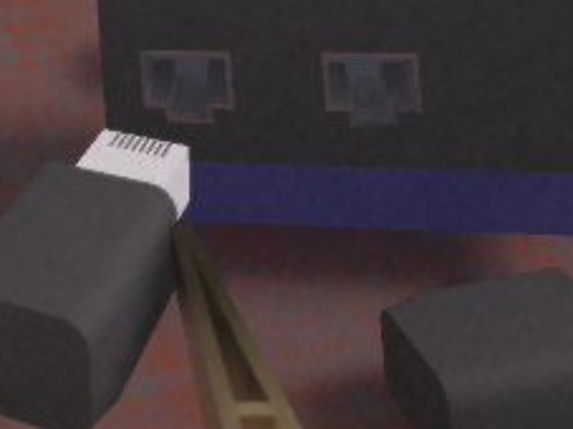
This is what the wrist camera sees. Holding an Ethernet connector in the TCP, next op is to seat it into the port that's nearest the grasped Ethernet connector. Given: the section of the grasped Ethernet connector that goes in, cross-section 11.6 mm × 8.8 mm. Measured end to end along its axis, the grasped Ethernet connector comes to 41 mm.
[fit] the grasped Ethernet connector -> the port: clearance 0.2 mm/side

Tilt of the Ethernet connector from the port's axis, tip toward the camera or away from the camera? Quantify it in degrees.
2.1° toward
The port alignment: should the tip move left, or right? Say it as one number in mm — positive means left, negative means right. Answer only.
-4.2
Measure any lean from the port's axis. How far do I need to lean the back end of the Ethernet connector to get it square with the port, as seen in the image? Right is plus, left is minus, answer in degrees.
14.7°
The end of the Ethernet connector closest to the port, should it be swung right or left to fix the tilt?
It should be swung left.
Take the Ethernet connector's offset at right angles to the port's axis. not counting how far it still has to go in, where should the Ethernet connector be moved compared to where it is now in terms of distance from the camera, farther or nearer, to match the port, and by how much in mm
nearer, 0.7 mm
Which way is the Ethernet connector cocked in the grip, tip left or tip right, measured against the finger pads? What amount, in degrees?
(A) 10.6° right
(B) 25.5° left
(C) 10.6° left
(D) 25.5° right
D
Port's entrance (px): (186, 79)
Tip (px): (146, 162)
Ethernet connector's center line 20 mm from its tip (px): (90, 247)
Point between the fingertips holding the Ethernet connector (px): (62, 250)
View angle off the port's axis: 24.4°
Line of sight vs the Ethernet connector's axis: 33.4°
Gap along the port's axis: 24.4 mm
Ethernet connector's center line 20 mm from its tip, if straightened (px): (134, 254)
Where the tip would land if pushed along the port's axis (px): (157, 78)
